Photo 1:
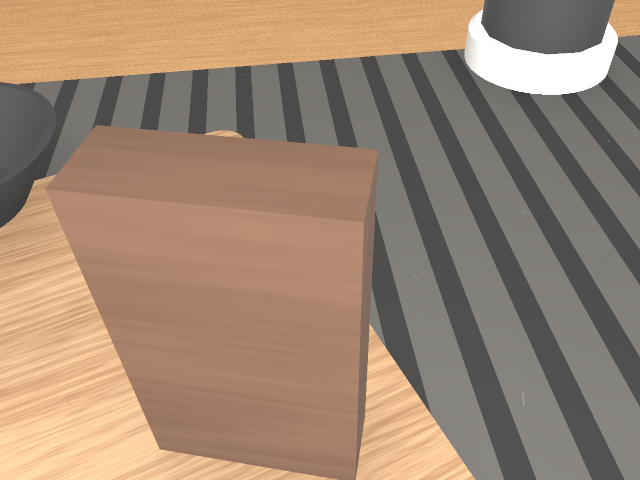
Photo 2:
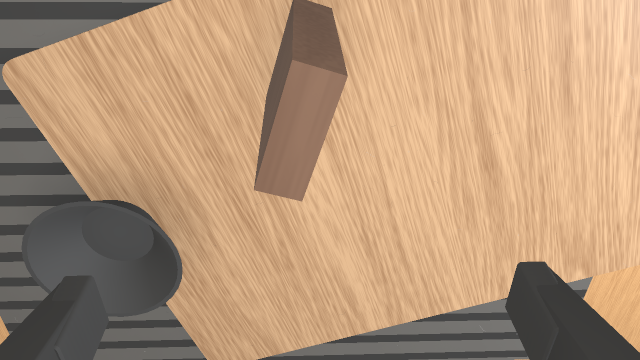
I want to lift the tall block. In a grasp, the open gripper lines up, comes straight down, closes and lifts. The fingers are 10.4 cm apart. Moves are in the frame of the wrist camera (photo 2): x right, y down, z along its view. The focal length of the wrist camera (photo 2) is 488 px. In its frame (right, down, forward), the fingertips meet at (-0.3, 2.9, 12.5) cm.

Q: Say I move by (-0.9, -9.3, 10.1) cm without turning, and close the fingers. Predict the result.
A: It's held firmly, and lifts cleanly.
